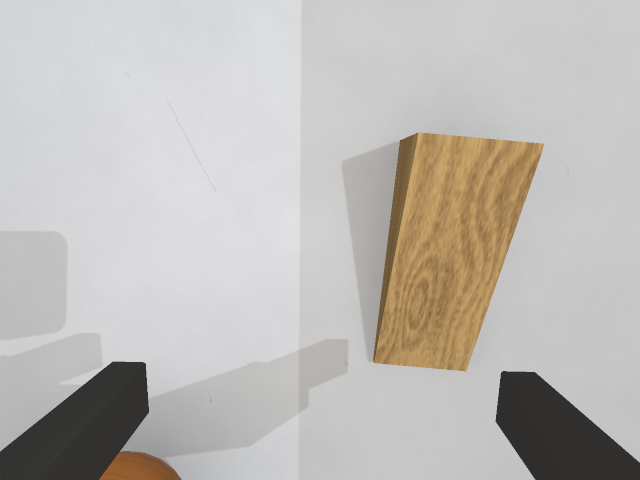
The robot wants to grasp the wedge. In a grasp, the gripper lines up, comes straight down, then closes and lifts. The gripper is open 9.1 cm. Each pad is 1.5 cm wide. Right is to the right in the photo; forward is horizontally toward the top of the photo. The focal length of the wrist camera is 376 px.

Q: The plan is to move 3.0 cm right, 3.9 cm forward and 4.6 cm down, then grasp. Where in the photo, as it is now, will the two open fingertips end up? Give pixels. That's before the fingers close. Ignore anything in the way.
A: [281, 217] and [534, 222]

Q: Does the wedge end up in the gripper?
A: Yes
